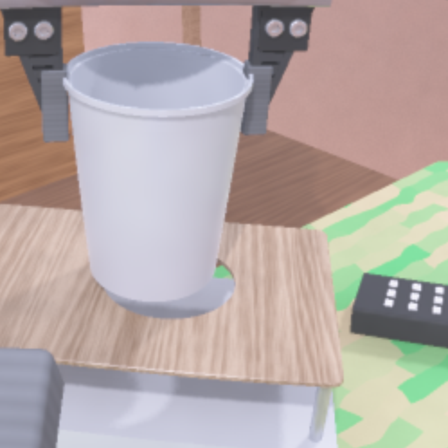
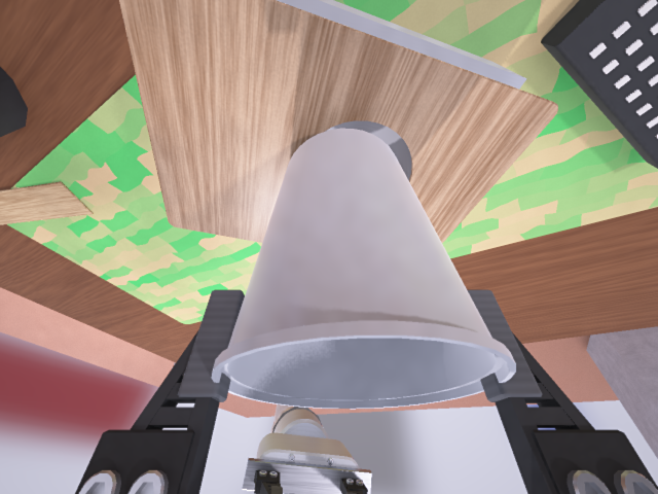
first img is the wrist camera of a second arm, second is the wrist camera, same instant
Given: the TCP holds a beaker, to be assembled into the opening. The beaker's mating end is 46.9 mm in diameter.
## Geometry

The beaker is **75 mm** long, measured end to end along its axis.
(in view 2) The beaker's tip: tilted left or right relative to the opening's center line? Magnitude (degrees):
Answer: Right, 1°

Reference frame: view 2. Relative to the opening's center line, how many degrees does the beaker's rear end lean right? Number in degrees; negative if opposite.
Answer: -1

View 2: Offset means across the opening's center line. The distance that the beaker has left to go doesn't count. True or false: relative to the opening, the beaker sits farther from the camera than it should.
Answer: False

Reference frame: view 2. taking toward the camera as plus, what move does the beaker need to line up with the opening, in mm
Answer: -3 mm

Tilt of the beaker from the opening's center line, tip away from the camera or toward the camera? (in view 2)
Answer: Toward

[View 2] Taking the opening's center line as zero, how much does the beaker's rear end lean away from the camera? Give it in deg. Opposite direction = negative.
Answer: 3

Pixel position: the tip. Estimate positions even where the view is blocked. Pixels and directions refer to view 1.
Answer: (152, 262)

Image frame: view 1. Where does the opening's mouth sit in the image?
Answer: (169, 279)

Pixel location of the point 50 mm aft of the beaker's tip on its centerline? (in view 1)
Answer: (155, 141)

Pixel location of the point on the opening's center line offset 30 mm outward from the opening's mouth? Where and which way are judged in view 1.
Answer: (171, 209)

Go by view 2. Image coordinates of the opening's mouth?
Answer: (354, 178)

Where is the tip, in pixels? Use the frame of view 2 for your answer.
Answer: (342, 183)

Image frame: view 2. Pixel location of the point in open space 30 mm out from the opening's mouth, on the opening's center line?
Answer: (362, 224)

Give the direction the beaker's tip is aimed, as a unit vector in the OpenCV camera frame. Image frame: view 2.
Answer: [0.00, -0.75, 0.66]

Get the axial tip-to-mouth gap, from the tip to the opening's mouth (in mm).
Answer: 7 mm

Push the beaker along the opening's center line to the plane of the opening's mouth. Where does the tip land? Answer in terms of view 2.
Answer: (341, 175)

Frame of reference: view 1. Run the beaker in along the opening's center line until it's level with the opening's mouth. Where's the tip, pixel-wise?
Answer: (152, 277)

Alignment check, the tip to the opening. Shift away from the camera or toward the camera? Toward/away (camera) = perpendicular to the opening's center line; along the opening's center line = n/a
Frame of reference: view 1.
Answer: Toward

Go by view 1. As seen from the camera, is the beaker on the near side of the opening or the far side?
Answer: far
